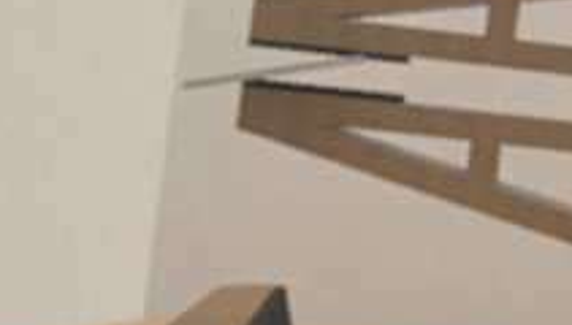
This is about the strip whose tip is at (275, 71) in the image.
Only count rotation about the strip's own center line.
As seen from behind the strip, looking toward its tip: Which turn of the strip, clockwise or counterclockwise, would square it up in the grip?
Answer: counterclockwise
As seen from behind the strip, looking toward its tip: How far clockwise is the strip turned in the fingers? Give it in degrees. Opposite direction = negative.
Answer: 16.0
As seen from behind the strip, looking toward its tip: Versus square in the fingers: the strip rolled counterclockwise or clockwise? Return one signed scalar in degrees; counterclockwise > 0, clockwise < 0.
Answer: -16.0
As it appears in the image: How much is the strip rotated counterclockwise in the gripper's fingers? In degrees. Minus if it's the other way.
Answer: 16.0
